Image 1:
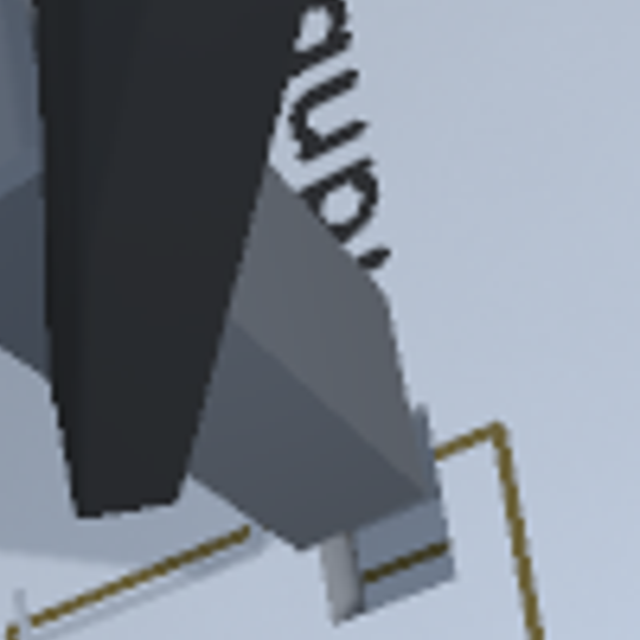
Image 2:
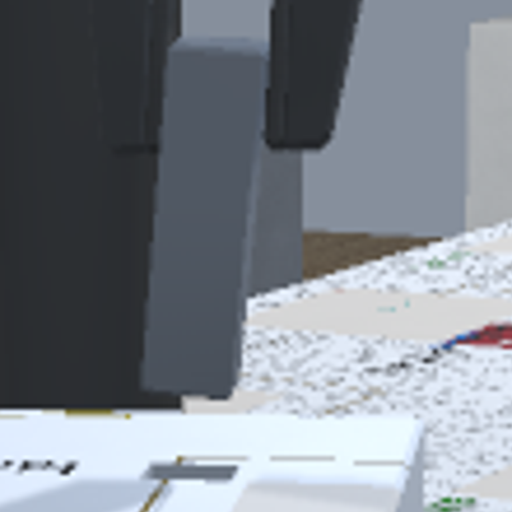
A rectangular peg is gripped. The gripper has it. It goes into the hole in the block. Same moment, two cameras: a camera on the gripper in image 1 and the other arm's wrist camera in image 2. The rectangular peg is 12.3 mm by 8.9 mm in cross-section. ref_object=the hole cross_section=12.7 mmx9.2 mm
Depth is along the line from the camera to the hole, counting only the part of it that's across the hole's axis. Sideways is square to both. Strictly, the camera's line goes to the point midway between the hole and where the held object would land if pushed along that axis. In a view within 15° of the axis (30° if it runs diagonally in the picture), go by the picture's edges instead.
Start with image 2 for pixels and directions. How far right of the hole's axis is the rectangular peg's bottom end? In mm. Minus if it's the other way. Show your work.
Tip at (190, 388), hole at (190, 472)
Gap along the axis ≈ 12.0 mm
Pushed straight in, it lands at (191, 470)
Its miss has a component of 1.0 px right
Scale that way ≈ 7.24 px/mm
Offset = 1.0 / 7.24 = 0.1 mm
=> 0.1

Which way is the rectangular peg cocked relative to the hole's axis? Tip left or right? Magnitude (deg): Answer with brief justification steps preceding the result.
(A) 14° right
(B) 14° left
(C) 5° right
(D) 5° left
Tip at (190, 388)
30 mm back along its center line: (208, 182)
If it were straight, that would be at (187, 177)
The difference has a component of 20.2 px right
At about 7.49 px/mm, that's 20.2 / 7.49 = 2.7 mm
Its tail end leans asin(2.7 / 30) = 5° that way, so its tip points left
=> D

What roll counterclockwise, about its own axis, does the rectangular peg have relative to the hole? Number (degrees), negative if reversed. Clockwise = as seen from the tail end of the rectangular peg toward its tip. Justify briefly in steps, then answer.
Across its tip, its midline runs from (150, 383) to (229, 393)
Matched to the hole, that would run from (150, 383) to (229, 393)
So it's rolled about 0°
=> 0

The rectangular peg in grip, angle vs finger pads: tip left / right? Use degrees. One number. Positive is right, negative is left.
-6

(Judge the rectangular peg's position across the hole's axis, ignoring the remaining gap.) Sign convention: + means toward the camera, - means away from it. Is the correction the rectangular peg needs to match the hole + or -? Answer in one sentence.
The correction is +.

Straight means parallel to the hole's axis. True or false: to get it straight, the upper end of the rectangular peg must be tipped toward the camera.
False

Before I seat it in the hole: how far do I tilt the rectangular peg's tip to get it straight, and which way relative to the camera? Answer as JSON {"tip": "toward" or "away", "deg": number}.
{"tip": "toward", "deg": 7}

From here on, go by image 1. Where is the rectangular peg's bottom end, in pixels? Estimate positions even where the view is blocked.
(346, 430)

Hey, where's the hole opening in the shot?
(378, 516)

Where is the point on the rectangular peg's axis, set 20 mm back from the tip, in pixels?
(219, 317)

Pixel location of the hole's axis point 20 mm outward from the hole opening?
(292, 378)

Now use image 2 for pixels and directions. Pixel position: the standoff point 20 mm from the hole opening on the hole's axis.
(188, 334)

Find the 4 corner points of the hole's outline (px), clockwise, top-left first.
(150, 463), (240, 465), (231, 481), (139, 478)

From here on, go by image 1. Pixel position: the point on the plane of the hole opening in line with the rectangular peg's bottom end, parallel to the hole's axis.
(393, 509)
